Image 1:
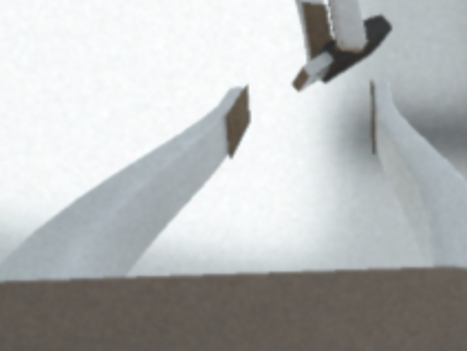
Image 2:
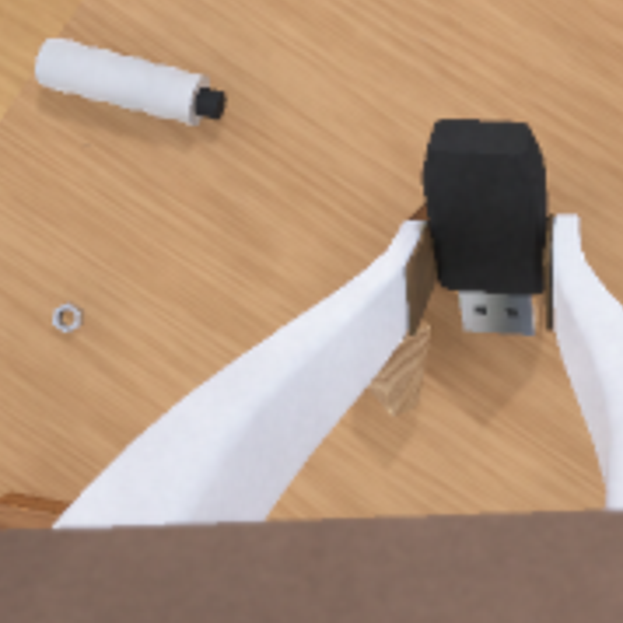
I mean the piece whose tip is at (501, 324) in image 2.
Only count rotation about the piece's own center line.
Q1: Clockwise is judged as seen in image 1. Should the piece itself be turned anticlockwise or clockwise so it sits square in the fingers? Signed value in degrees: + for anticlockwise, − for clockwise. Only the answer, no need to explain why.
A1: -8
